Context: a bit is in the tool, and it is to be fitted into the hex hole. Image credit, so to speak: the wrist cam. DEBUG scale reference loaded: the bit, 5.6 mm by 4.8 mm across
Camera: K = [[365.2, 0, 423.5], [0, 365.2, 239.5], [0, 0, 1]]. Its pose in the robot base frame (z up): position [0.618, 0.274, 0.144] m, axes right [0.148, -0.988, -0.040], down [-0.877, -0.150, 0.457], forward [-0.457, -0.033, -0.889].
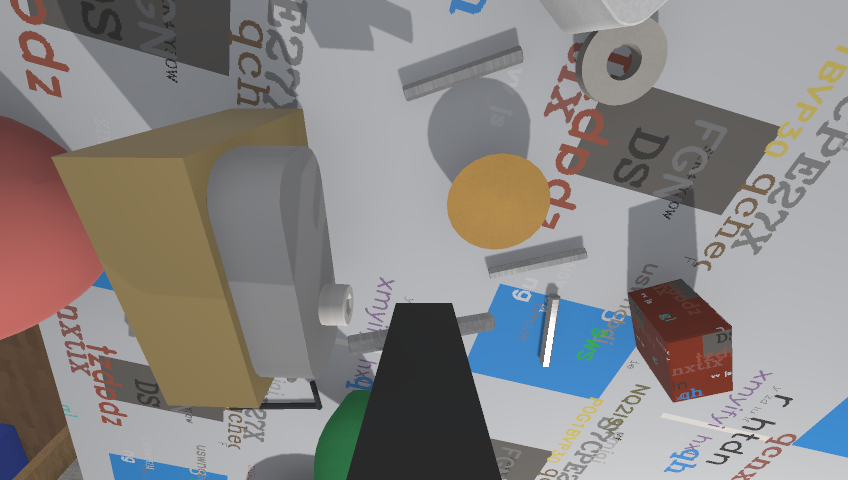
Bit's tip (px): (348, 345)
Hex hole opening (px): (349, 304)
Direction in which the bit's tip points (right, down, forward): [-0.97, 0.11, -0.24]
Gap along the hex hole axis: 4 mm
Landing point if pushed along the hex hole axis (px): (335, 345)
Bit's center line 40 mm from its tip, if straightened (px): (496, 350)
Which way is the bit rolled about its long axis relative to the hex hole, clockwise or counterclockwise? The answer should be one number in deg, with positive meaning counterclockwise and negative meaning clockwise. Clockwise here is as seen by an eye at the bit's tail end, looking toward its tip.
0
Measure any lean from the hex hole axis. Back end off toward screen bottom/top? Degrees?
Toward screen top, 11°
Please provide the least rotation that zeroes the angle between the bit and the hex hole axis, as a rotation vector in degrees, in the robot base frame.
[-17, -3, 1]
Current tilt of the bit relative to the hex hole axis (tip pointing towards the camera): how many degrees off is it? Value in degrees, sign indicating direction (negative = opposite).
+14
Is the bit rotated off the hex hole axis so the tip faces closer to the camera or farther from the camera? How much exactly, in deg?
Closer, 14 deg
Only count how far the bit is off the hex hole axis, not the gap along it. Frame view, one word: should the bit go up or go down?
up
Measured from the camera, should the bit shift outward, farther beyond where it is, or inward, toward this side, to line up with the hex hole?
Outward
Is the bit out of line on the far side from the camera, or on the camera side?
On the camera side, 13 mm.
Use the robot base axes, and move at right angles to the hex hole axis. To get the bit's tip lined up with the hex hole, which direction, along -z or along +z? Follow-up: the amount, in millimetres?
-z, 18 mm
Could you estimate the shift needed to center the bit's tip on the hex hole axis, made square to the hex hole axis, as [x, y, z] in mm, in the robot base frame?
[0.4, 0.1, -17.5]
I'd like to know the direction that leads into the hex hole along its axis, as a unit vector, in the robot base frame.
[-0.15, 0.99, 0.00]
